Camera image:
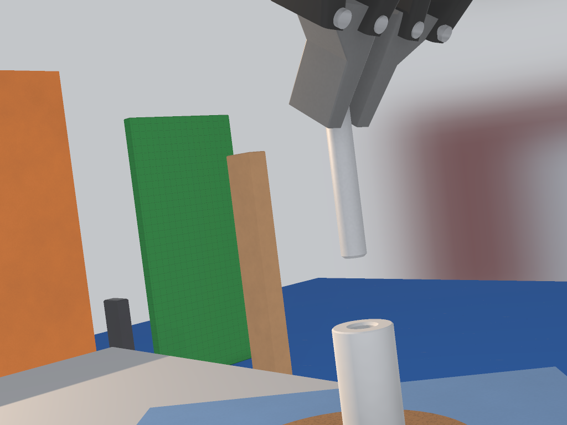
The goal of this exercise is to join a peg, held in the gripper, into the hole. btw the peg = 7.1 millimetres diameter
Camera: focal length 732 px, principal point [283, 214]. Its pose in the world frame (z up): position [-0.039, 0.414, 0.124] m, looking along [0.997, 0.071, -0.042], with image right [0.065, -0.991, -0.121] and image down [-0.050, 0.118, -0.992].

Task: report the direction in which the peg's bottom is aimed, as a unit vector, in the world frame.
[0.00, 0.00, -1.00]

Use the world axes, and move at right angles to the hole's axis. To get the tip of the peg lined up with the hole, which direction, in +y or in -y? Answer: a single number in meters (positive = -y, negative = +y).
0.0000

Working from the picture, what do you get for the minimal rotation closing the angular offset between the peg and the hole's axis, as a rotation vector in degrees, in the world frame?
[0, 0, 0]

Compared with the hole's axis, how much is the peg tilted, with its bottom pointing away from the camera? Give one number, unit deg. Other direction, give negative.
+0.1

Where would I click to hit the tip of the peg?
[354, 257]

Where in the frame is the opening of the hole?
[362, 325]

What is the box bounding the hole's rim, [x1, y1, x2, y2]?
[349, 322, 375, 328]

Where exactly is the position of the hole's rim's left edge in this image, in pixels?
[349, 326]

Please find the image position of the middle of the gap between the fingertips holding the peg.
[329, 115]

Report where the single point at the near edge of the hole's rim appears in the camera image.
[362, 328]

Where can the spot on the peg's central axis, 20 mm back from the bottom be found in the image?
[345, 184]

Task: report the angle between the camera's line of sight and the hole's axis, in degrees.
78.4 deg

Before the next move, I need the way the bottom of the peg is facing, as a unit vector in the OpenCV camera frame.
[0.12, 0.99, 0.04]

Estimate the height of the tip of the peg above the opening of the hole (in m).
0.0190 m

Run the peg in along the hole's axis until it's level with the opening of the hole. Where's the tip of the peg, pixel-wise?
[362, 325]

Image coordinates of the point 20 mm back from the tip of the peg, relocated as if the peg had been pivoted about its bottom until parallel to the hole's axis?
[345, 184]
